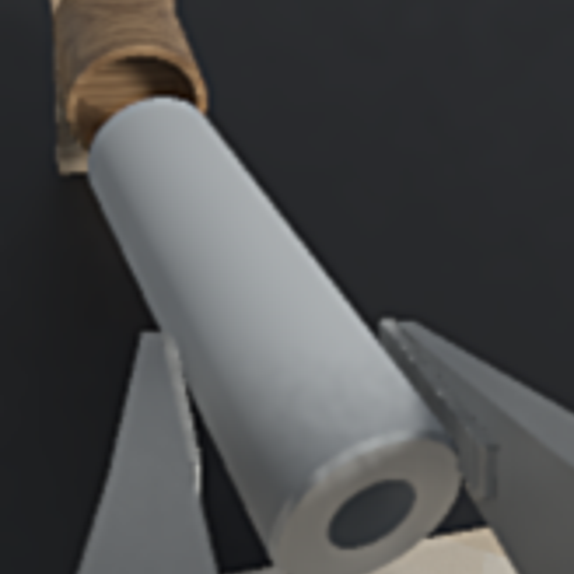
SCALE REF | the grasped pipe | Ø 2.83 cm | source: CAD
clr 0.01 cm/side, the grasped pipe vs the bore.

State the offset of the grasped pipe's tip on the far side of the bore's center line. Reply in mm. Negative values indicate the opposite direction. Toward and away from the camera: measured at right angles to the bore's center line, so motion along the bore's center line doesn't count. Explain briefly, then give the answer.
Tip at (151, 157), bore at (137, 109)
Gap along the axis ≈ 18.0 mm
Pushed straight in, it lands at (139, 112)
Its miss has a component of 3.8 px away from the camera
Scale that way ≈ 3.63 px/mm
Offset = 3.8 / 3.63 = 1.0 mm
Answer: 1.0
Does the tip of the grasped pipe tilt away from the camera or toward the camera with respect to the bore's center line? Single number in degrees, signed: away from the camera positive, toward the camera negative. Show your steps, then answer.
If it were straight, the grasped pipe would be seen about 36° from end-on
It's seen about 36° from end-on
Its tail end leans 36 - 36 = 0°
Answer: 0
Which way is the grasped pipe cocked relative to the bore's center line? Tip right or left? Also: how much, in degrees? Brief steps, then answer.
Tip at (151, 157)
50 mm back along its center line: (244, 308)
If it were straight, that would be at (198, 327)
The difference has a component of 49.6 px right
At about 5.98 px/mm, that's 49.6 / 5.98 = 8.3 mm
Its tail end leans asin(8.3 / 50) = 10° that way, so its tip points left
Answer: left, 10 degrees
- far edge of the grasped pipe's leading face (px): (165, 206)
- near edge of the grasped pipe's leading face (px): (136, 103)
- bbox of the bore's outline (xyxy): [75, 55, 197, 160]
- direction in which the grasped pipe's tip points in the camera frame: [-0.33, -0.47, 0.82]
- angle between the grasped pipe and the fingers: 25 degrees
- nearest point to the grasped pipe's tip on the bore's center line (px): (149, 153)
